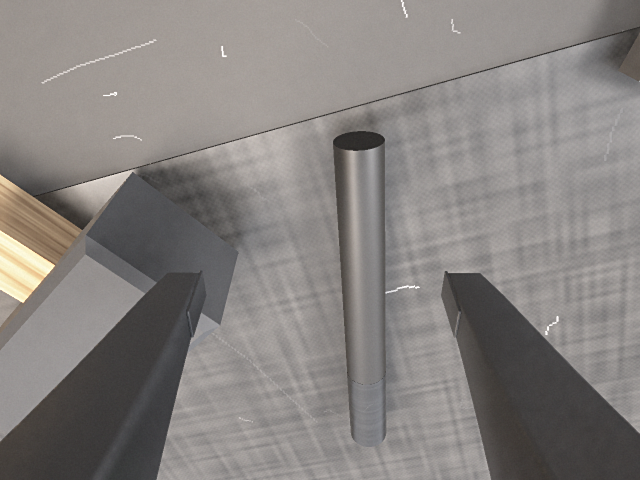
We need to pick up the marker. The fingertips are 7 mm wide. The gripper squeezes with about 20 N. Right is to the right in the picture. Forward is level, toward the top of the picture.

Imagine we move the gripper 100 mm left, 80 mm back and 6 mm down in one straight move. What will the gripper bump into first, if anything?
Nothing

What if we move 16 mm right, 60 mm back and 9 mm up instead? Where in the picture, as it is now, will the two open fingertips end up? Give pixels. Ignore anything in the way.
[280, 471] and [479, 471]

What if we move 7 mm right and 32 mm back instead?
[246, 377] and [455, 377]

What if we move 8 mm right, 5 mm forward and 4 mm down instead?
[237, 256] and [473, 256]

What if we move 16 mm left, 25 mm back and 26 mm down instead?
[180, 297] and [363, 297]
